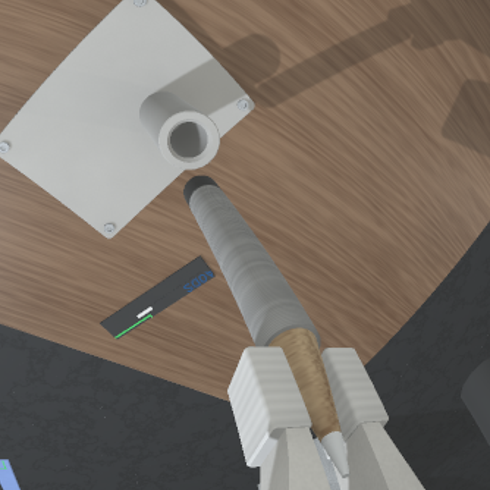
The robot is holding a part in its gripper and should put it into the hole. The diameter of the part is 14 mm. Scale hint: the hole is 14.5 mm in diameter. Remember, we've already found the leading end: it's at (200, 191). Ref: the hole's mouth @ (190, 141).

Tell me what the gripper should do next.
Move the part 6.5 mm left and 19.9 mm up in the image. Then slide it straight in.
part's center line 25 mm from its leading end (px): (216, 216)
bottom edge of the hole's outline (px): (187, 159)
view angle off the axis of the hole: 20°
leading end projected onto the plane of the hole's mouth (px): (200, 190)
